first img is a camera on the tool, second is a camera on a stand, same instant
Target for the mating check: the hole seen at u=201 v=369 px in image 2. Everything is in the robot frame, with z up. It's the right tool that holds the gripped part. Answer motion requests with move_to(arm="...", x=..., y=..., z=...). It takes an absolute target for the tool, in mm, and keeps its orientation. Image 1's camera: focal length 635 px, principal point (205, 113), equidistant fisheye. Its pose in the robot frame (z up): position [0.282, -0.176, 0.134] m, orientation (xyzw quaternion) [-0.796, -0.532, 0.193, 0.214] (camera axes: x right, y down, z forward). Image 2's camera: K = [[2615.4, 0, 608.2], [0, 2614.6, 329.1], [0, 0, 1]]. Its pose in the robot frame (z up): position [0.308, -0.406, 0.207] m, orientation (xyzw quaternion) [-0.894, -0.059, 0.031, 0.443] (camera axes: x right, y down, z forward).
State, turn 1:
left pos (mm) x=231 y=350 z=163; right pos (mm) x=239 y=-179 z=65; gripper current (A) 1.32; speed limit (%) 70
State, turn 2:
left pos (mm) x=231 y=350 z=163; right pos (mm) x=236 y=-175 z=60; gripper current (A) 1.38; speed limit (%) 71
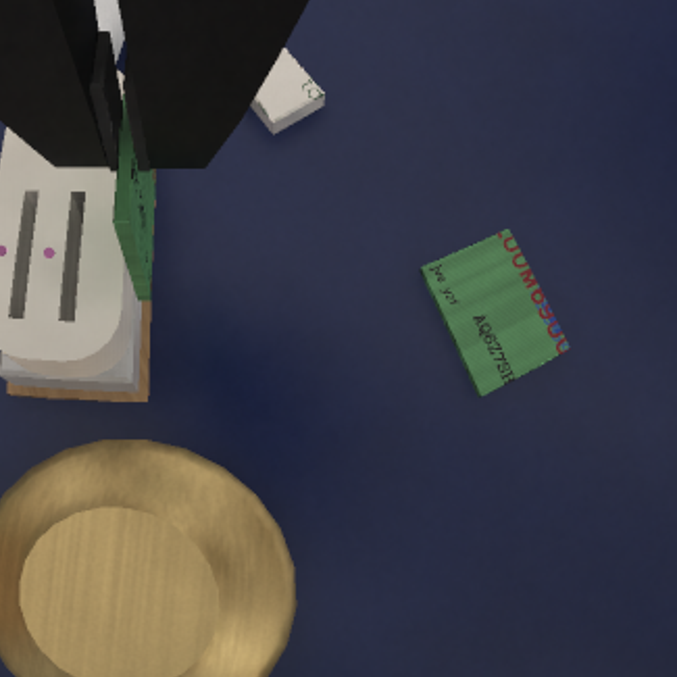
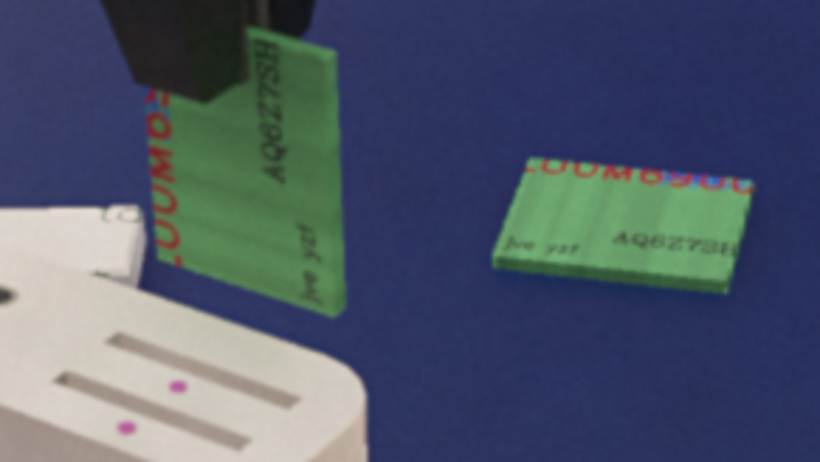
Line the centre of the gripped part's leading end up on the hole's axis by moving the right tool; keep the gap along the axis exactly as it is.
move_to(arm="right", x=234, y=-188, z=61)
